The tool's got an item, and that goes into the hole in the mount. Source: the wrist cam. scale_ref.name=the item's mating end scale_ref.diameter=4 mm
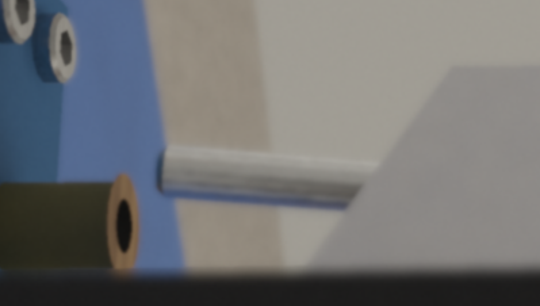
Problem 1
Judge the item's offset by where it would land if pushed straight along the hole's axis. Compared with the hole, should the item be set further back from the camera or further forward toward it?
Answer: Further back
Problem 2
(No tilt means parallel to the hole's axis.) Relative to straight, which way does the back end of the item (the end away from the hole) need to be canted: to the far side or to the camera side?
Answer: Camera side
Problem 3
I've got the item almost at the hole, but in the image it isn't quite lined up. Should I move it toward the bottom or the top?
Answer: bottom
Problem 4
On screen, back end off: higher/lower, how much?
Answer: Lower, 5.2°
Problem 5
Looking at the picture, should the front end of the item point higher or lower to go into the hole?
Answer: lower
